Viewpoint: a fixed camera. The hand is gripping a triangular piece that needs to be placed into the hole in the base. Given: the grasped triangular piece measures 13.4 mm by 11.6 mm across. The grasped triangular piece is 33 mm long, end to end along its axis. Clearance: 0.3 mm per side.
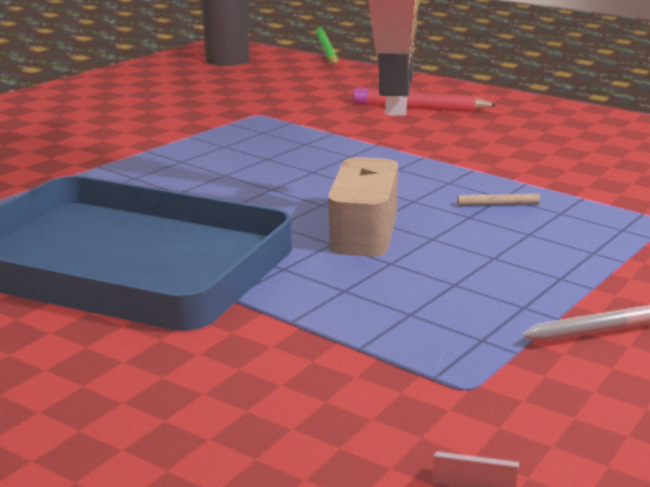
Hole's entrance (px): (366, 172)
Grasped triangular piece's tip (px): (392, 113)
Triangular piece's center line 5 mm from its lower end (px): (393, 105)
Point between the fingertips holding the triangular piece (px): (396, 86)
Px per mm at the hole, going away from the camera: 0.6
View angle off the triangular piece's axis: 82 degrees
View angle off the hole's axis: 70 degrees
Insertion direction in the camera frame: [-0.03, 0.88, 0.47]
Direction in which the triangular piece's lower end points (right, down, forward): [-0.08, 0.94, 0.32]
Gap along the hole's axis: 37 mm
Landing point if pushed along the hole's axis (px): (391, 172)
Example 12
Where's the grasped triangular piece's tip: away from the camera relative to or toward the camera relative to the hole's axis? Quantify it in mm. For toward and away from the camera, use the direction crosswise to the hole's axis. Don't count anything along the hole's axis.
Away, 2 mm
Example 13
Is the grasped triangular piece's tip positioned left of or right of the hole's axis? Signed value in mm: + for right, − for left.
15
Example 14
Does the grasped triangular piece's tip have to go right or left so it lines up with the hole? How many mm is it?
Left, 15 mm
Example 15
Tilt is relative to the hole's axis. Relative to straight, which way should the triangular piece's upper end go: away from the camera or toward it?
Its upper end should go toward the camera.
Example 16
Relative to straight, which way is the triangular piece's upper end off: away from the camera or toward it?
Its upper end is off away from the camera.
